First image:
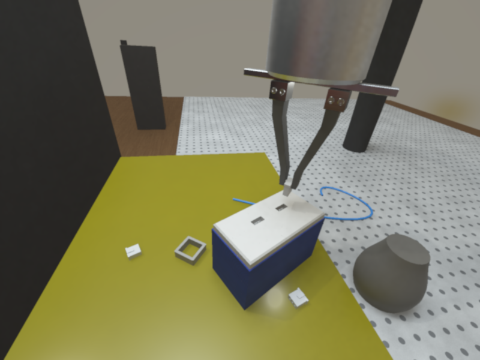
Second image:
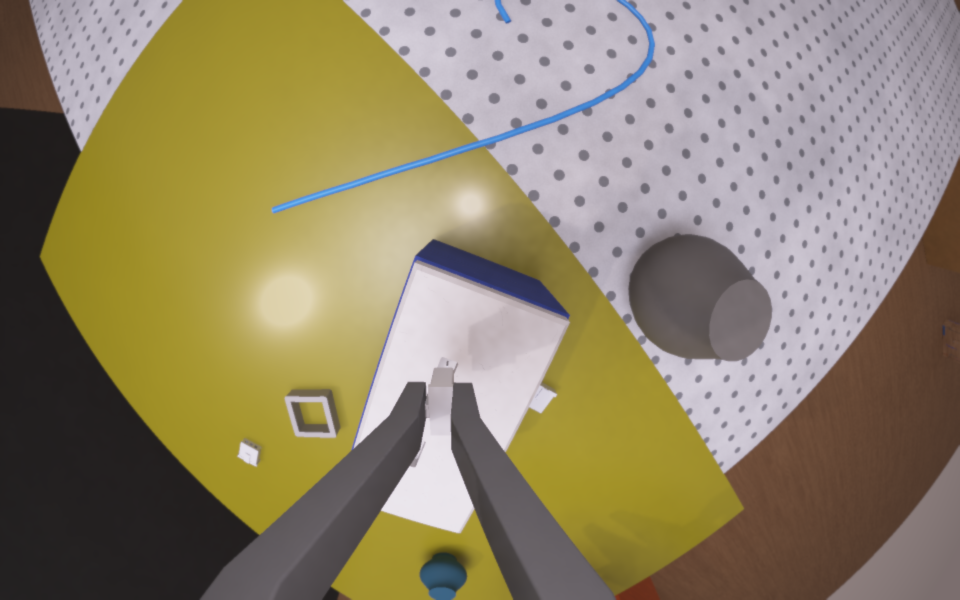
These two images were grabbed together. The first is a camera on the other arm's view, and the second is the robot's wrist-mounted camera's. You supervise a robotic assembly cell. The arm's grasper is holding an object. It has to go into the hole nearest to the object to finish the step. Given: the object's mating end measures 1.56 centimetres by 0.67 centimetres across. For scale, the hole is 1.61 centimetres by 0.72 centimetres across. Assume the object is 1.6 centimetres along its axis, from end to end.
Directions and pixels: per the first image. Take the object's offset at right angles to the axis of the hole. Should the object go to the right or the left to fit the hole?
It should go to the left.

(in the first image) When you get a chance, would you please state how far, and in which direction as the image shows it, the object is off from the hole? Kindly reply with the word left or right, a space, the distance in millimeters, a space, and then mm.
right 3.0 mm

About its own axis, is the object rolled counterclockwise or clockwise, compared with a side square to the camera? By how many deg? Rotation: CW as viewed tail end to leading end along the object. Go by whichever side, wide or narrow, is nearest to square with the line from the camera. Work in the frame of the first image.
Hard to tell from this view: probably between 38 degrees clockwise and 8 degrees clockwise. A closer look or another angle would help.

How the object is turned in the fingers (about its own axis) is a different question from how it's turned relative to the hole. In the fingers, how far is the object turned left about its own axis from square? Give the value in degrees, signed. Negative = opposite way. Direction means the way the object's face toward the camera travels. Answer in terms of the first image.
-1

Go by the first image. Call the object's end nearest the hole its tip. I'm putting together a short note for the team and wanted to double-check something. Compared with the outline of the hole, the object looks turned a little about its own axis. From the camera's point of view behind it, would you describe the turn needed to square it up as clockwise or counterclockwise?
Clockwise

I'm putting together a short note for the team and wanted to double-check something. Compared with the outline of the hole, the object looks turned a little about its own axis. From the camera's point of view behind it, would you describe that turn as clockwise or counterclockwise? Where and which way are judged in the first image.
Counterclockwise

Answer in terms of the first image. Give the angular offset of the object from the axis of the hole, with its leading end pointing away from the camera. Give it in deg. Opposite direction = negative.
0

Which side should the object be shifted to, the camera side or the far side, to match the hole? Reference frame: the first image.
The camera side, 4.8 mm.

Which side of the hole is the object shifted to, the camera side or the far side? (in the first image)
The far side, 4.8 mm.
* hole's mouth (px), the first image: (281, 207)
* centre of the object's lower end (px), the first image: (287, 192)
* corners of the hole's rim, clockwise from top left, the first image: (274, 208), (283, 203), (287, 206), (279, 211)
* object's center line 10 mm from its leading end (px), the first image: (288, 185)
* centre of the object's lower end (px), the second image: (444, 388)
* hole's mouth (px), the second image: (443, 377)
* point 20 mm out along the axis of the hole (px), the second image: (439, 401)
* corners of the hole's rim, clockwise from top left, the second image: (441, 356), (458, 362), (444, 396), (427, 391)
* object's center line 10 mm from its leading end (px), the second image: (442, 402)
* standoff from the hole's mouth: 20.1 mm
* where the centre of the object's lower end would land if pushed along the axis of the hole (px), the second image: (447, 364)
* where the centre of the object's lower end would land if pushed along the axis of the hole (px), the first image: (284, 205)

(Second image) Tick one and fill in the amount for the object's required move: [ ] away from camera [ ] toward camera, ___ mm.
Away from camera, 5.6 mm
